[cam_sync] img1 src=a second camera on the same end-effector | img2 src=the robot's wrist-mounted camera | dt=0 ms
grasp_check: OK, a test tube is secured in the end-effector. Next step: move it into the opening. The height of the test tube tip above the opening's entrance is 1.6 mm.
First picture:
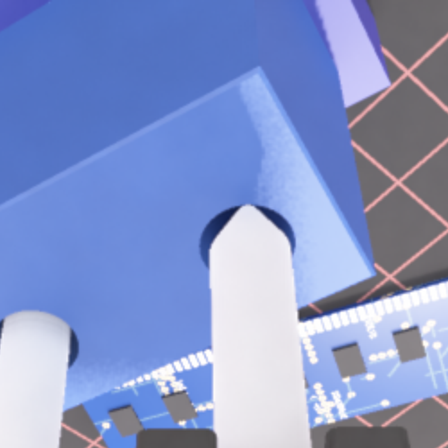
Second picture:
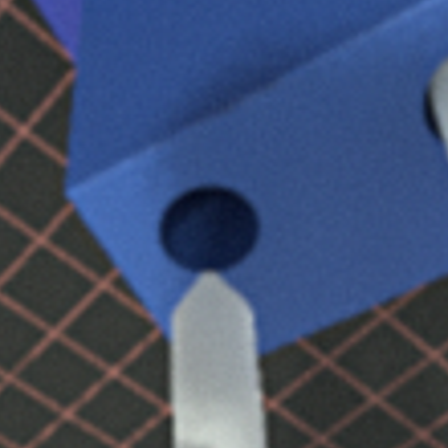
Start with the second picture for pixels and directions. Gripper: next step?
Shift the test tube 6.0 mm toward the camera. Then guide it straight in.
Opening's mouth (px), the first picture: (247, 245)
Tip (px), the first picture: (247, 213)
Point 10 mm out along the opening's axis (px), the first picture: (250, 293)
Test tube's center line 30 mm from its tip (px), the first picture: (258, 374)
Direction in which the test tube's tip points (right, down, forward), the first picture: [0.02, -0.74, 0.68]
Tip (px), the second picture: (209, 279)
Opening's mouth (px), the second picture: (208, 230)
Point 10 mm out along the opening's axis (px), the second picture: (212, 279)
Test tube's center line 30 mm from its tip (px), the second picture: (219, 445)
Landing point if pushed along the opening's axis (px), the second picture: (209, 272)
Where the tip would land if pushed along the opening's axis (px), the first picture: (247, 206)
